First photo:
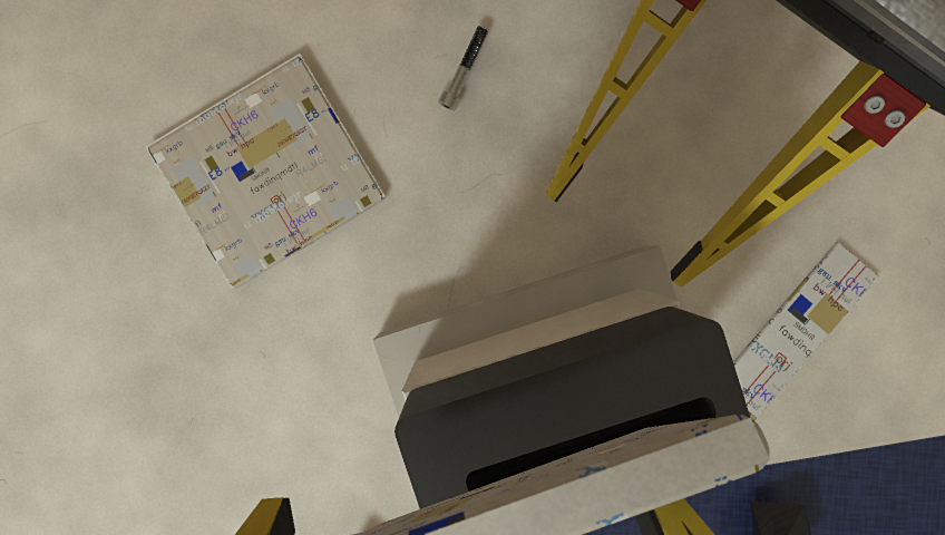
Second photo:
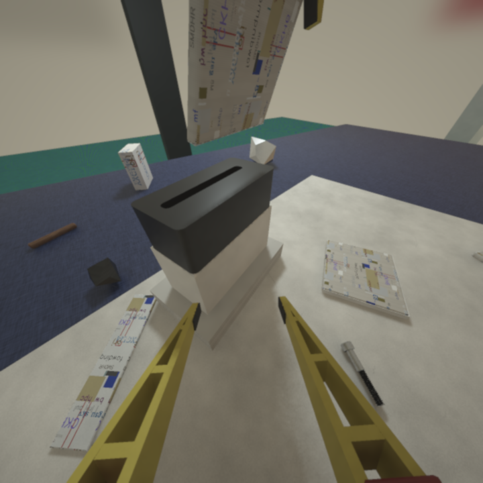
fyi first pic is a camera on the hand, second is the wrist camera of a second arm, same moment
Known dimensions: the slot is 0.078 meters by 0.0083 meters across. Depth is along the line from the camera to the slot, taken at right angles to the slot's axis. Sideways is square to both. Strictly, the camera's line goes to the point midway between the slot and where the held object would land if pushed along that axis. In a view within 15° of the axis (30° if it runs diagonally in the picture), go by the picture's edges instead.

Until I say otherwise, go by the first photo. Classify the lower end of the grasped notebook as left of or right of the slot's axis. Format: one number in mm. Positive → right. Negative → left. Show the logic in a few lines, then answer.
Leading end at (518, 490), slot at (590, 447)
Gap along the axis ≈ 29.0 mm
Pushed straight in, it lands at (511, 452)
Its miss has a component of 76.1 px left
Scale that way ≈ 3.34 px/mm
Offset = 76.1 / 3.34 = 22.8 mm
=> -22.8
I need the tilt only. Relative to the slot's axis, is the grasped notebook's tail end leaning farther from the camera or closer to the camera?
closer
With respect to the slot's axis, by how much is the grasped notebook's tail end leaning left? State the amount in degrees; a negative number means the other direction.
0
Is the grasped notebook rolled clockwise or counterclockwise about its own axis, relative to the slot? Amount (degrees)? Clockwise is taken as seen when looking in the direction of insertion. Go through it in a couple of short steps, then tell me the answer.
Across its leading end, its midline runs from (514, 479) to (522, 501)
Matched to the slot, that would run from (514, 479) to (521, 501)
So it's rolled about 2° counterclockwise
=> counterclockwise, 2 deg
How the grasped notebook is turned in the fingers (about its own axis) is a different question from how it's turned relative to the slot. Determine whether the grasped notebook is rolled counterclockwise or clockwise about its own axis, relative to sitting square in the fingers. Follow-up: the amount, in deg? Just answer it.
counterclockwise, 15 deg
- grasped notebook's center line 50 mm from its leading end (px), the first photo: (504, 510)
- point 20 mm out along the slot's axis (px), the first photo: (604, 471)
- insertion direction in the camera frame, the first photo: [0.00, -0.04, 1.00]
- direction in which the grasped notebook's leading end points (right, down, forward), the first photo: [0.12, 0.26, 0.96]
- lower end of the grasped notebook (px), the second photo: (232, 130)
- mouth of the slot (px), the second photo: (208, 183)
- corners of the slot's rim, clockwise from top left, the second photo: (158, 205), (235, 165), (243, 167), (167, 209)
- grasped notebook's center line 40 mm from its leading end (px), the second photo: (250, 42)
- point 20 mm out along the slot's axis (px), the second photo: (203, 153)
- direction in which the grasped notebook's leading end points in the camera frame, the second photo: [-0.26, 0.57, 0.78]
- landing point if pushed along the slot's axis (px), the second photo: (234, 174)
